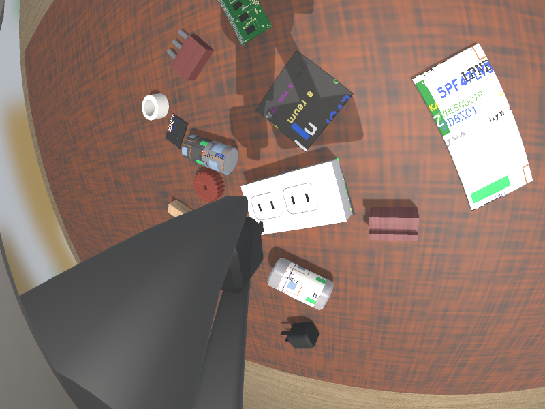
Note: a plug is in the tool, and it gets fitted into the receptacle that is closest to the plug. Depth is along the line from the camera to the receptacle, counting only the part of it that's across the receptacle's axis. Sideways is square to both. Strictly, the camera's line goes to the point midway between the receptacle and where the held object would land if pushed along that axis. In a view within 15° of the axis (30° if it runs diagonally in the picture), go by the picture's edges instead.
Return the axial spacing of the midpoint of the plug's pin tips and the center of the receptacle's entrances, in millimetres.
68.5 mm
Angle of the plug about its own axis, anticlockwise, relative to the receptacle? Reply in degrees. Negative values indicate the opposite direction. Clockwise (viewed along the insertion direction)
-17
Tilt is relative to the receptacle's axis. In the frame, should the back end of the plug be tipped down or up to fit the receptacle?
up
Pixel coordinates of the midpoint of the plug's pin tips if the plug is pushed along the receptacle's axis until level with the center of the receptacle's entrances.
(298, 198)
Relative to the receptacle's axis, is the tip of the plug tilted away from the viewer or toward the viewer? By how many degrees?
away, 3 degrees
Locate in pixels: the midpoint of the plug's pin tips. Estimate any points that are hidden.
(252, 224)
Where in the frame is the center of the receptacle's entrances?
(300, 199)
